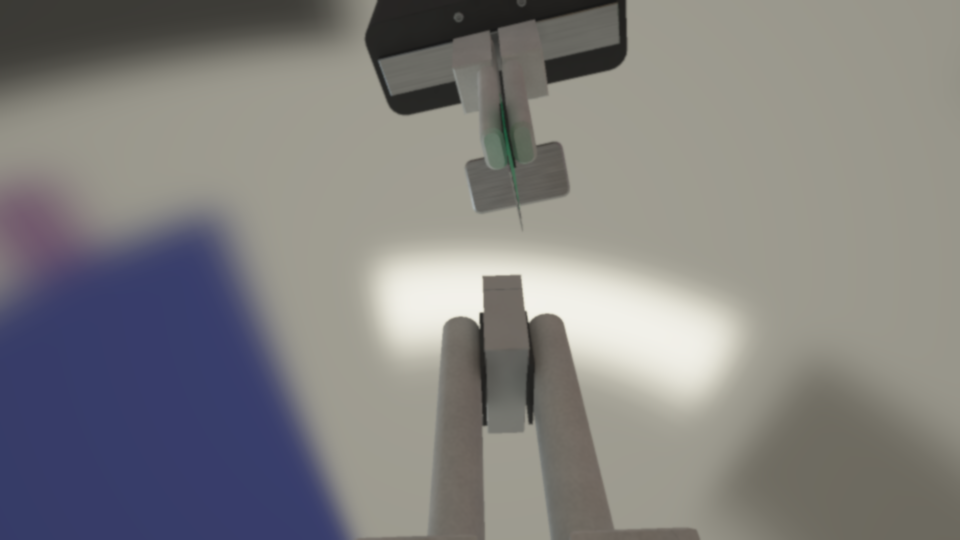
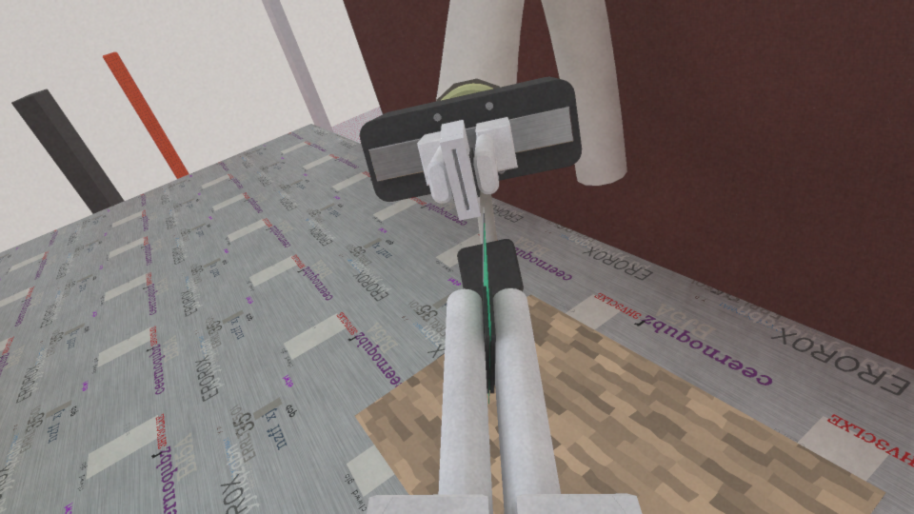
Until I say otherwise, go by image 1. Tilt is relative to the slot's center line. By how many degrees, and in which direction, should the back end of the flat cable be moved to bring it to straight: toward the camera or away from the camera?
2°, away from the camera
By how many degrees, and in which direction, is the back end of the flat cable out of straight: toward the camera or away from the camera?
2°, toward the camera
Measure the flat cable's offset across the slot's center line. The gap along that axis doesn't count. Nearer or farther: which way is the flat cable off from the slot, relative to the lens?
Farther
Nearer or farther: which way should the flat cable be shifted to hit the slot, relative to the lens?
Nearer
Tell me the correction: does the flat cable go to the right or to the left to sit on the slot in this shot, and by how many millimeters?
To the left, 8 millimeters
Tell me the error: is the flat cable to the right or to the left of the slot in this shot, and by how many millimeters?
To the right, 8 millimeters
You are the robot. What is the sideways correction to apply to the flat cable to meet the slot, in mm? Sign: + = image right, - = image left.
-8 mm
